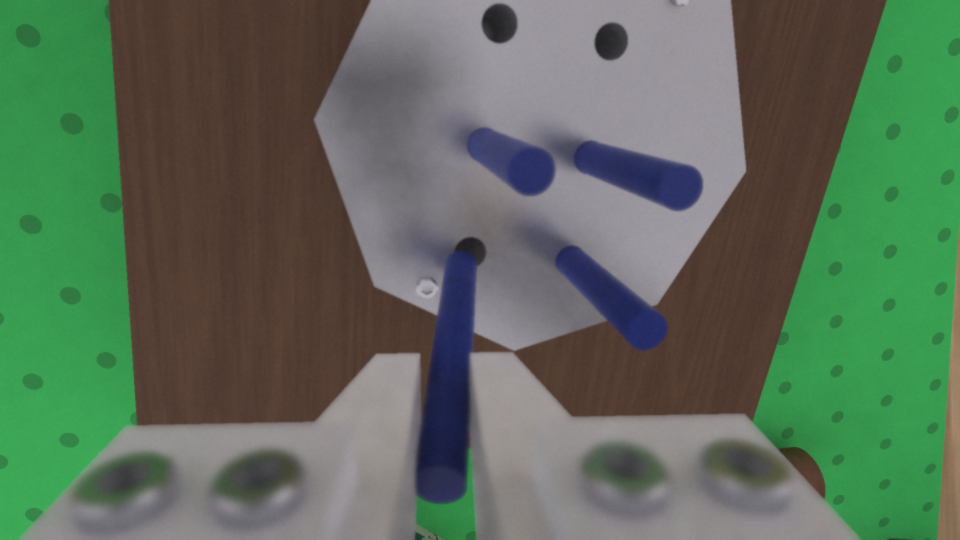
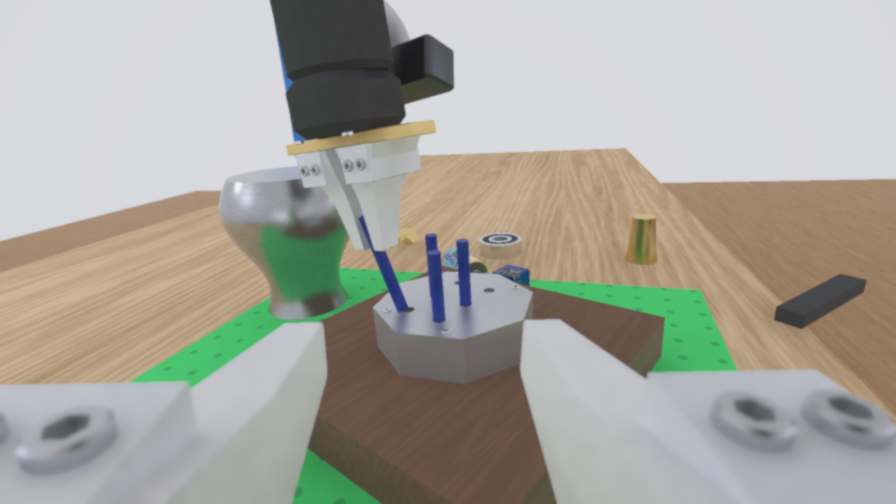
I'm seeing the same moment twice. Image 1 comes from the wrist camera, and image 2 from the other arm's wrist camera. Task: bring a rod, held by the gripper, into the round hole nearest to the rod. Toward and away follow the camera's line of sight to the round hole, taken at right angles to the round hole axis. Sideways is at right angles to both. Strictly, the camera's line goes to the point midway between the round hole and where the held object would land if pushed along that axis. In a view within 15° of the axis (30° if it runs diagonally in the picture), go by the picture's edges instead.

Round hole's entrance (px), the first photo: [470, 252]
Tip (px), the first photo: [461, 265]
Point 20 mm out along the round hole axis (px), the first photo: [486, 283]
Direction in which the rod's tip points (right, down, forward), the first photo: [0.02, -0.48, 0.87]
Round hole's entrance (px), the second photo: [408, 309]
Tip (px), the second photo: [402, 308]
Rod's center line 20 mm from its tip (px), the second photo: [390, 278]
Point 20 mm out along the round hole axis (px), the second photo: [405, 276]
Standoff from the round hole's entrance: 1.0 mm
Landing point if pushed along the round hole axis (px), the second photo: [402, 310]
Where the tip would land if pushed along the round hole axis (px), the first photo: [460, 263]
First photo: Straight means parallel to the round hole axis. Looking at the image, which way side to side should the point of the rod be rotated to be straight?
Left
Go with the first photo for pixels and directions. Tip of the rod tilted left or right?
Right
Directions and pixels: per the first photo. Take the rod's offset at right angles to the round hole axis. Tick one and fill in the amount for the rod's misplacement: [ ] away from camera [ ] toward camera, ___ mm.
Away from camera, 1.3 mm
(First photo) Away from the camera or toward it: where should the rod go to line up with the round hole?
Toward it
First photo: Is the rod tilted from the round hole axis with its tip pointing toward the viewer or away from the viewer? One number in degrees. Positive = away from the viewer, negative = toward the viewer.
-5.4
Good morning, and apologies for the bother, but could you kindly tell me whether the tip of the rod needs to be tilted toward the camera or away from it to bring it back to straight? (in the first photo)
Away
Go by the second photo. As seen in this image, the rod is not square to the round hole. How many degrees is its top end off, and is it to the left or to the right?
14.8 degrees, to the left
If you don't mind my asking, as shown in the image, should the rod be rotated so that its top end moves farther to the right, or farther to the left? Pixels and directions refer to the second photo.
Its top end should move 14.8° farther to the right.
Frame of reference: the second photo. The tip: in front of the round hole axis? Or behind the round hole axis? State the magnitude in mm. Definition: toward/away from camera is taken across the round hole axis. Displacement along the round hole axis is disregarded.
0.4 mm in front
